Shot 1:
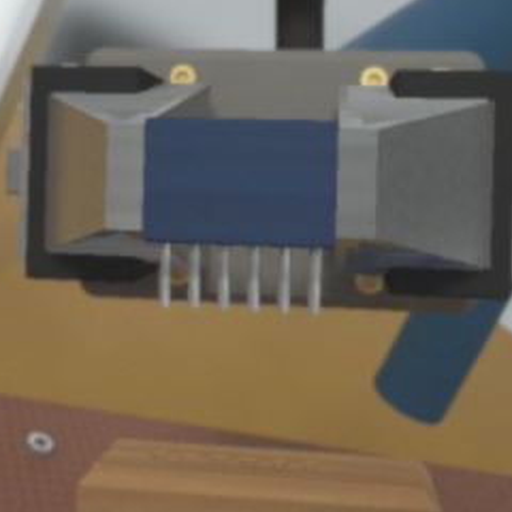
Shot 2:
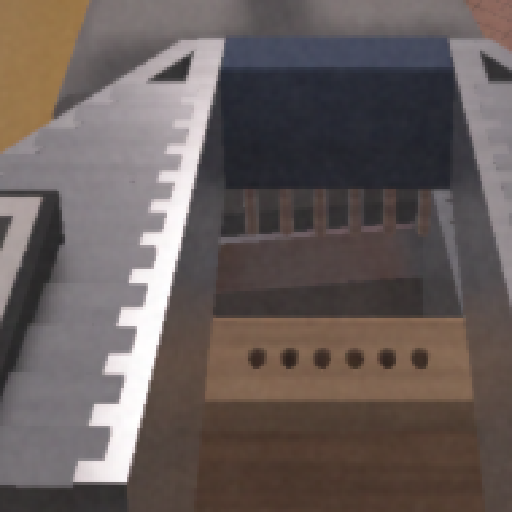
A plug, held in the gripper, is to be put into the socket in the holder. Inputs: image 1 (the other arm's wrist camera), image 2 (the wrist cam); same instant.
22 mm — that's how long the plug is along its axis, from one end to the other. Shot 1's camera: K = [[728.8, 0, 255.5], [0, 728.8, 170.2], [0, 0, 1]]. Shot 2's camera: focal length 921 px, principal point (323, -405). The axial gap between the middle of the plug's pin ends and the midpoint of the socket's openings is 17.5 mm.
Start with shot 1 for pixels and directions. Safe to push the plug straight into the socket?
Yes. It's lined up and straight, so guide it straight in.
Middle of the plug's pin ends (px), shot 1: (238, 308)
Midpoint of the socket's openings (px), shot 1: (234, 459)
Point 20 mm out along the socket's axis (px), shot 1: (238, 287)
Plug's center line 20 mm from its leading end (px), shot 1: (242, 135)
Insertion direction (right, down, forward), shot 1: [-0.03, 1.00, 0.00]
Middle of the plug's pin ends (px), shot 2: (337, 230)
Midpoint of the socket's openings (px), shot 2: (338, 358)
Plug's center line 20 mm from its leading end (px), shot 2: (336, 67)
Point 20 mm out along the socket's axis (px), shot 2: (337, 211)
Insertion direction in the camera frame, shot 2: [0.01, 0.97, 0.26]
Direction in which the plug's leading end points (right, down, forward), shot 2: [0.01, 0.97, 0.26]
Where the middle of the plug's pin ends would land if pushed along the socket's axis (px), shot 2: (338, 358)
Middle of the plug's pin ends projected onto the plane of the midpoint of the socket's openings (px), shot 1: (234, 459)
